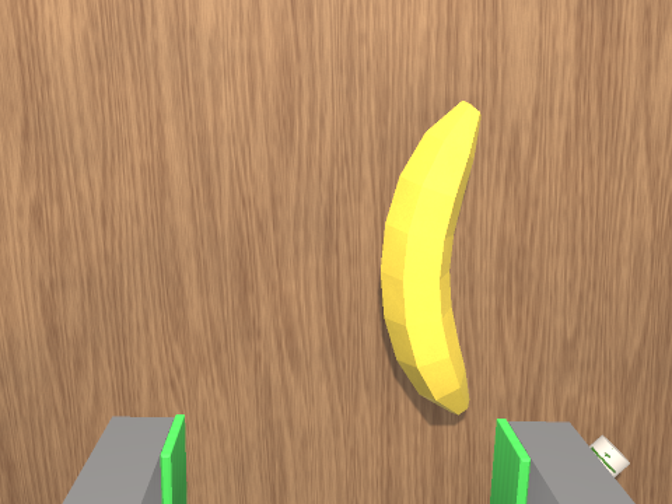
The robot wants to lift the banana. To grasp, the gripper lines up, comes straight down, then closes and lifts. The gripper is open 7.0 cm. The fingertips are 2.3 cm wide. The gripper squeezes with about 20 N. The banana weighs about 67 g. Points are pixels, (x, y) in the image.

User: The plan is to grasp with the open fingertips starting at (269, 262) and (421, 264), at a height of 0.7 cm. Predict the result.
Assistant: A finger hits the banana on the way in.
